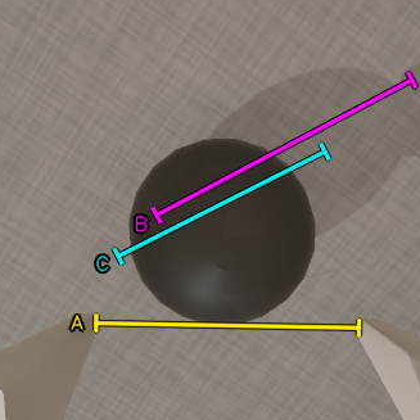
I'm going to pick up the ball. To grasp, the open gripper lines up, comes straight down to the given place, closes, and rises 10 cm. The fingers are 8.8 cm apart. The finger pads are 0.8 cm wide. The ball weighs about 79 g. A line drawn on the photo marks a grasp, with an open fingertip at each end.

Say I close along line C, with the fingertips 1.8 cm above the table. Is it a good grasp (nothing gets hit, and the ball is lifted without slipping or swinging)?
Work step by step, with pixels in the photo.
Open fingertips: (118, 256) and (324, 151)
Way in: clear.
The fingers overlap it by 4.5 cm from their tips.
Width at the pads: 6.2 cm
Once gripped, the pads press on it head-on.
Weight: about 79 g
Center of mass: (220, 229), 0.5 cm horizontally from the middle of where it's gripped
The pads can hold that.
Answer: Yes.
